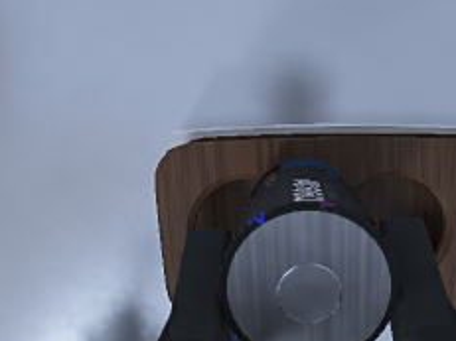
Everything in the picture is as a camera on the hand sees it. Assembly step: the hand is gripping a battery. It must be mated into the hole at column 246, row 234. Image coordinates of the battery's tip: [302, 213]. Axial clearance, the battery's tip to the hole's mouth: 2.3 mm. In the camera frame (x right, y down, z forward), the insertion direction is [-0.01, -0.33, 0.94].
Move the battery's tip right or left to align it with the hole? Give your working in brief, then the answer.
Tip at [302, 213], hole at [246, 234]
Gap along the axis ≈ 2.3 mm
Pushed straight in, it lands at [302, 211]
Its miss has a component of 56.2 px right
Scale that way ≈ 3.25 px/mm
Offset = 56.2 / 3.25 = 17.3 mm
Answer: Left

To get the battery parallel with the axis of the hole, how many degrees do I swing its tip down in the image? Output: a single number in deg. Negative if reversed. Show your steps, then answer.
Tip at [302, 213]
50 mm back along its center line: [307, 270]
If it were straight, that would be at [306, 270]
The difference has a component of 0.4 px up in the image
At about 4.66 px/mm, that's 0.4 / 4.66 = 0.1 mm
Its back end leans asin(0.1 / 50) = 0° that way
Answer: 0

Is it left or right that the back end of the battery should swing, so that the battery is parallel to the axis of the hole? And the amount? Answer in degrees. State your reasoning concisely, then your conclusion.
Tip at [302, 213]
50 mm back along its center line: [307, 270]
If it were straight, that would be at [306, 270]
The difference has a component of 1.3 px right
At about 4.98 px/mm, that's 1.3 / 4.98 = 0.3 mm
Its back end leans asin(0.3 / 50) = 0° that way
Answer: 0°

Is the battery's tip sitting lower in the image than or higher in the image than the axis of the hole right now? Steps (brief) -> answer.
Tip at [302, 213], hole at [246, 234]
Gap along the axis ≈ 2.3 mm
Pushed straight in, it lands at [302, 211]
Its miss has a component of 23.0 px up in the image
Scale that way ≈ 3.14 px/mm
Offset = 23.0 / 3.14 = 7.3 mm
Answer: Higher

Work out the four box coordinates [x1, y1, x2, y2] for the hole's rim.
[192, 180, 301, 285]

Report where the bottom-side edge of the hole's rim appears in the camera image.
[248, 286]

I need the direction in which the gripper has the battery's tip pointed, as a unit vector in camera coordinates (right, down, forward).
[-0.01, -0.33, 0.94]

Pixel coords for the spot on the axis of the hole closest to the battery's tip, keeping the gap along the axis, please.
[245, 236]
